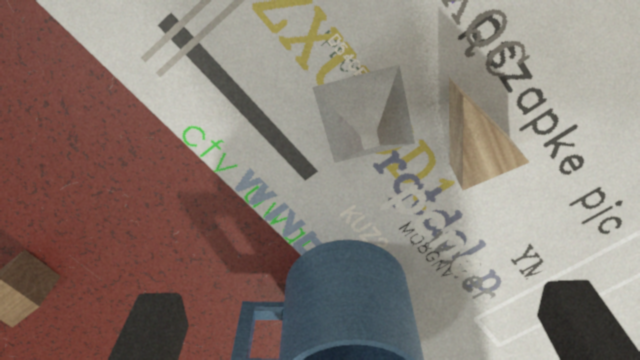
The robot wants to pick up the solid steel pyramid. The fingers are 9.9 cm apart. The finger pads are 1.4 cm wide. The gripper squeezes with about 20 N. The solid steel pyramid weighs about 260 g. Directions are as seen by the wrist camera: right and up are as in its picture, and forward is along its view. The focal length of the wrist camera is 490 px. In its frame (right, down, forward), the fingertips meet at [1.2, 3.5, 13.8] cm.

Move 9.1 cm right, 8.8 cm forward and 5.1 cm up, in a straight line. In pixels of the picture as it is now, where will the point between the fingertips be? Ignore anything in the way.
[543, 144]

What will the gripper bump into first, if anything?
Nothing
